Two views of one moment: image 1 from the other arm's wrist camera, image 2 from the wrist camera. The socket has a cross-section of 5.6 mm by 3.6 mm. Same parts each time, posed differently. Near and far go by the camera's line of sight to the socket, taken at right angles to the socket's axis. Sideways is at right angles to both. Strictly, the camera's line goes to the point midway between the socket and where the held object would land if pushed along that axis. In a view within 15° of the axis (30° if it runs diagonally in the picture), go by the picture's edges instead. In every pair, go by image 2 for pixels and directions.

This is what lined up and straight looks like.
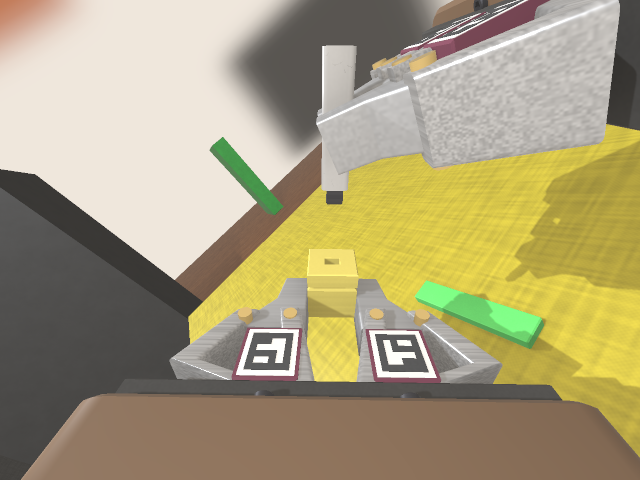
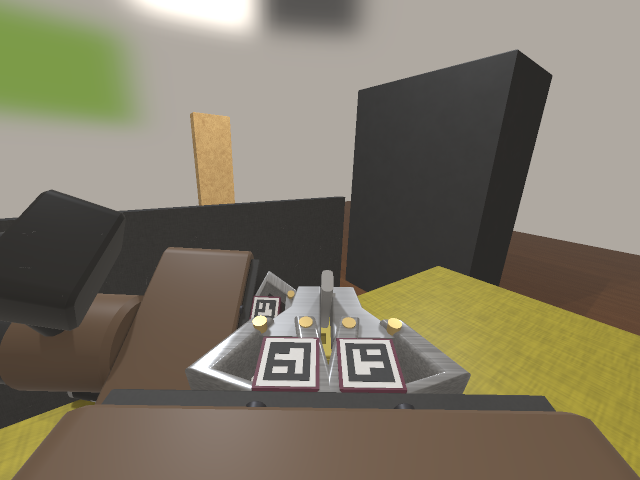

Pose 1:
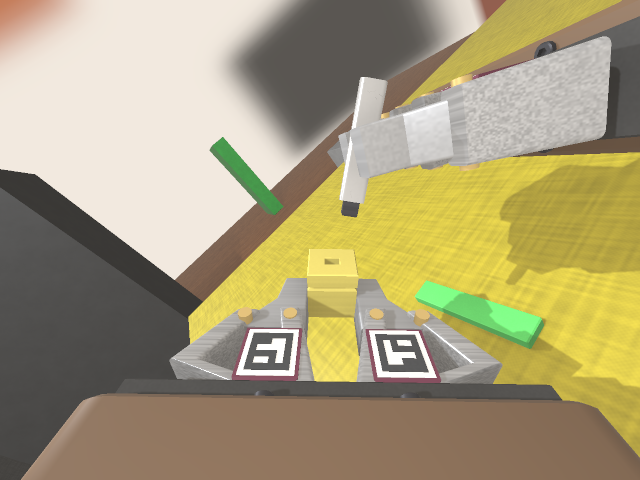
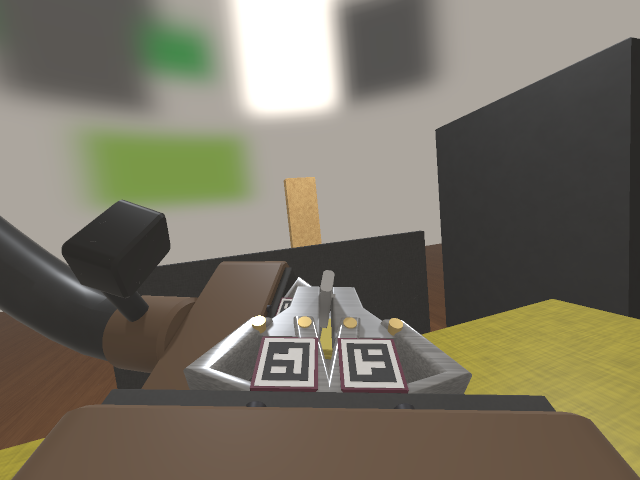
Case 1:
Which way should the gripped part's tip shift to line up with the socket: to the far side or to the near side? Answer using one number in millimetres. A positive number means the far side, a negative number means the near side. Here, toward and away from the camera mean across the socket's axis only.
+4.2
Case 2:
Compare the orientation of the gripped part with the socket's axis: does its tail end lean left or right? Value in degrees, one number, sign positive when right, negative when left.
+11
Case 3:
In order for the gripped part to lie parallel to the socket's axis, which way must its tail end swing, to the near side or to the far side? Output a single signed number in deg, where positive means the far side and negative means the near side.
+18
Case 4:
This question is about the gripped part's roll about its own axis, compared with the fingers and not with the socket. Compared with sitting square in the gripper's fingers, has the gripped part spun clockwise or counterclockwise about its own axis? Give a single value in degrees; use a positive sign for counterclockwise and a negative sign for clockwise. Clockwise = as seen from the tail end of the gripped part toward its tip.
-9
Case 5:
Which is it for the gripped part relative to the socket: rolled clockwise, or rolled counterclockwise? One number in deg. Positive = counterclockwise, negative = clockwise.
0
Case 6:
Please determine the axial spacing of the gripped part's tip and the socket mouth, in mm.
19.4 mm

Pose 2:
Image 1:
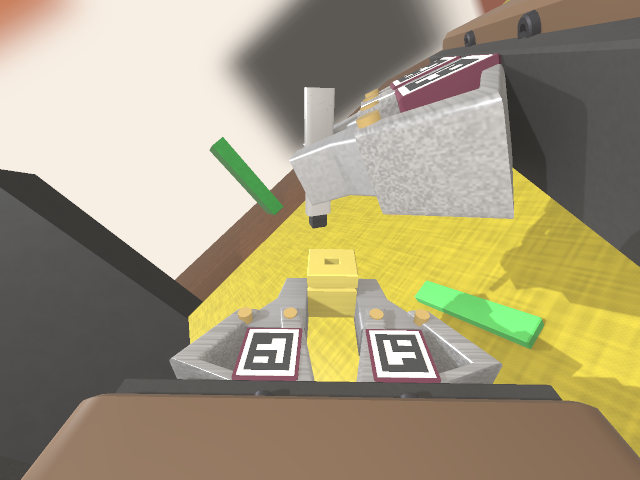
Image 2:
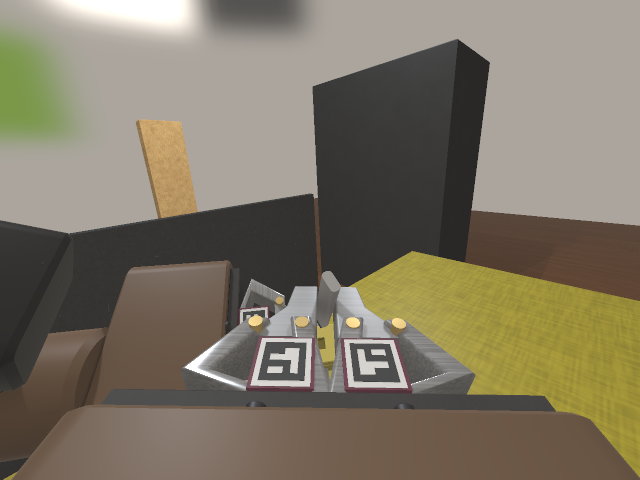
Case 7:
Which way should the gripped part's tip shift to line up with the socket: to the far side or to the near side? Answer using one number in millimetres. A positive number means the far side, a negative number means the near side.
-5.2
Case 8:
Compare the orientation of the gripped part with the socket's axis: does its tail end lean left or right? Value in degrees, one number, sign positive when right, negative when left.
+3
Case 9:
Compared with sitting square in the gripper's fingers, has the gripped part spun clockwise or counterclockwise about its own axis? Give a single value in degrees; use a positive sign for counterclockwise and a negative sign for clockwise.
+31
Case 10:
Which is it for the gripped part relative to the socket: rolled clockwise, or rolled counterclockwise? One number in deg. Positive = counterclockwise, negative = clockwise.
+22
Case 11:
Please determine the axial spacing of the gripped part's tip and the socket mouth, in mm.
15.5 mm

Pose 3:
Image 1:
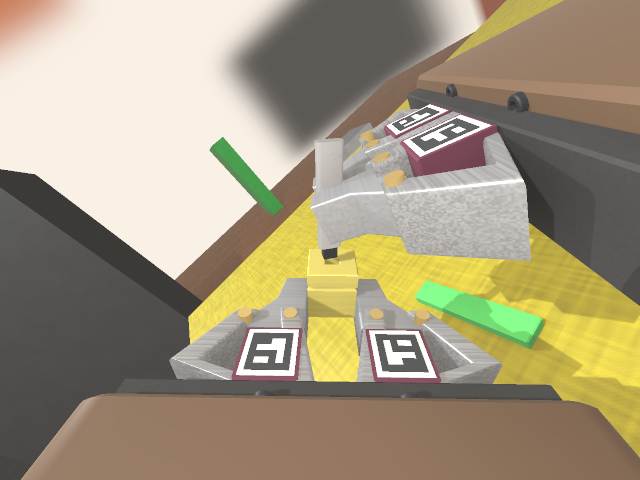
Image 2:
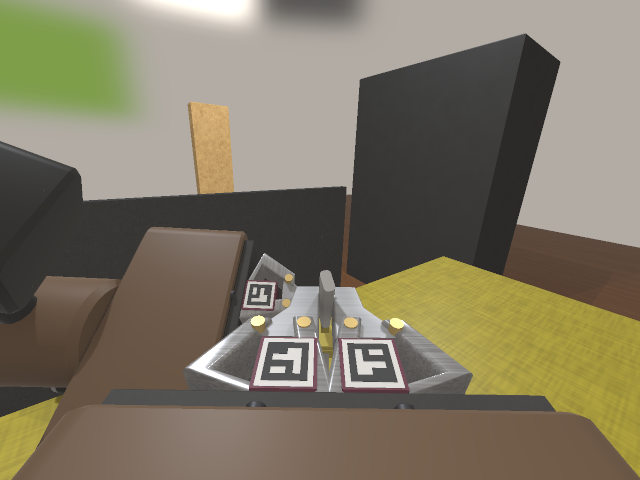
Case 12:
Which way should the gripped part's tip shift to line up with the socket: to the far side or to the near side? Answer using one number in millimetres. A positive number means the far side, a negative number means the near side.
-1.1
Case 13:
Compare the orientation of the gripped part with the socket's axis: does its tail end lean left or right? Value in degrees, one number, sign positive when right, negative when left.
0
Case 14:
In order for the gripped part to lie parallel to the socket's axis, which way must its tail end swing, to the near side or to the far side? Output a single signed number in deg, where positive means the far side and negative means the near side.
-1
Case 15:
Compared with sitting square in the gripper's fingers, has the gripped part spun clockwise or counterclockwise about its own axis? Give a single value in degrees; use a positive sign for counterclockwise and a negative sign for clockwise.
+15
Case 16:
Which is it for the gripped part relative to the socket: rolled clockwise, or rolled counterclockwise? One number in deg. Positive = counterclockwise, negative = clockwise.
+15
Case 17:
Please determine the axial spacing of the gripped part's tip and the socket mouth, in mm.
2.6 mm
